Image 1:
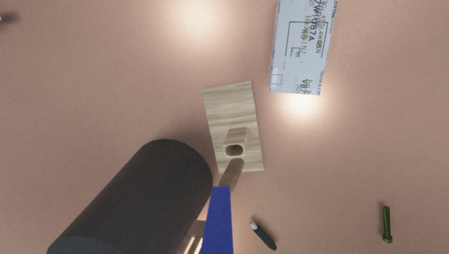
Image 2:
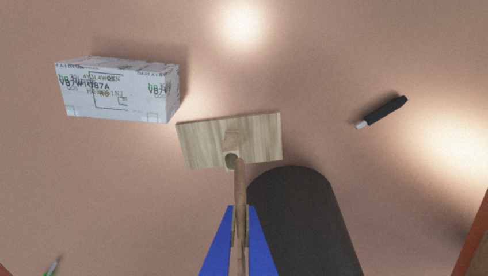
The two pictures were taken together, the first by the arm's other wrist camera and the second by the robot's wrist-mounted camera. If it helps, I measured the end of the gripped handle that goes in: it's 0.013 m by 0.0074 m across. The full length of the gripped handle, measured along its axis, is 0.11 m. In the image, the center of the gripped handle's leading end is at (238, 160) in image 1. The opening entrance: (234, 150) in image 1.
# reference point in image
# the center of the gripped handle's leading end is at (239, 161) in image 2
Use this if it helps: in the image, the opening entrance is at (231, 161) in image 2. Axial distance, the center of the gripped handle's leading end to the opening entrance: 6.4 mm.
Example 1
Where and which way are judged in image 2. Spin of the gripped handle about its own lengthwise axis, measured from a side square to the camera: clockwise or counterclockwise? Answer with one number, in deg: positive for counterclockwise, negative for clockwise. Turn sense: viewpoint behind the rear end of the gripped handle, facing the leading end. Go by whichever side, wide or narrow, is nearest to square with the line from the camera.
6
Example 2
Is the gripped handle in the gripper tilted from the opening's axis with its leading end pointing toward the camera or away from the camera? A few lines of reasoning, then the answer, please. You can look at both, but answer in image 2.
Leading end at (239, 161)
50 mm back along its center line: (240, 214)
If it were straight, that would be at (239, 207)
The difference has a component of 7.5 px away from the camera
At about 1.27 px/mm, that's 7.5 / 1.27 = 5.9 mm
Its rear end leans asin(5.9 / 50) = 7° that way, so its leading end points toward the camera
So: Toward
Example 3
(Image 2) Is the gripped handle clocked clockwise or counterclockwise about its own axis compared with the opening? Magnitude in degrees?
Clockwise, 1 degree
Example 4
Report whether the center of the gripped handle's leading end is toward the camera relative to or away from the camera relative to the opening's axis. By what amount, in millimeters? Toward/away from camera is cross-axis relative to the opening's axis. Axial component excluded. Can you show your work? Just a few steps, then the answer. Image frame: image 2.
Image 2: leading end at (239, 161), opening at (231, 161)
Image 1: leading end at (238, 160), opening at (234, 150)
Let g be the gap along the axis, d the offset away from image 2's camera, and s the offset to the right in image 2
s ≈ 6.2 mm
In image 2 it looks -0.5 mm out along the axis: 0.54 g + 0.84 d - 0.03 s = -0.5
In image 1 it looks 5.8 mm across the axis (right is positive): -0.97 d + 0.24 s = 5.8
Solving: g = 6.3 mm, d = -4.4 mm
So: Toward, 4.4 mm
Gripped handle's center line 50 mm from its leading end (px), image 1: (221, 197)
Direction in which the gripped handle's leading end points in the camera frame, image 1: [0.28, -0.34, 0.90]
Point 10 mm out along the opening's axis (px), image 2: (231, 168)
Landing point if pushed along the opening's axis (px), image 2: (239, 157)
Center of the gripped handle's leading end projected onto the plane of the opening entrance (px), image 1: (239, 157)
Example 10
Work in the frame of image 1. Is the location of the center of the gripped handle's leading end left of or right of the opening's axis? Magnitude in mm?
Right, 5.7 mm
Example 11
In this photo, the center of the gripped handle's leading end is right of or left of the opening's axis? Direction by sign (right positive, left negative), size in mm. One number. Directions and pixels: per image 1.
5.7
